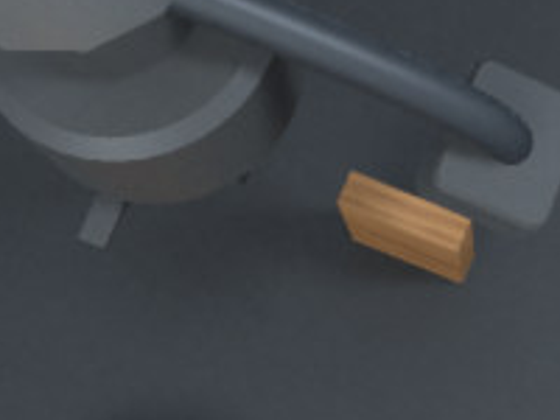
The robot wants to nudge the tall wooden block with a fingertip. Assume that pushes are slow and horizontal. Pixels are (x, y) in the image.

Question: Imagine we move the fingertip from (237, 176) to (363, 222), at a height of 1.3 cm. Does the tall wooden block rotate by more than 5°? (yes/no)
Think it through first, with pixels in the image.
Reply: In the image, it goes mostly right.
The center of mass is at (409, 229). Projected to the push's height, it's at (411, 239).
The push's line passes through the center of mass.
Pushing right, through the center of mass, slides it with almost no turn.
Answer: no
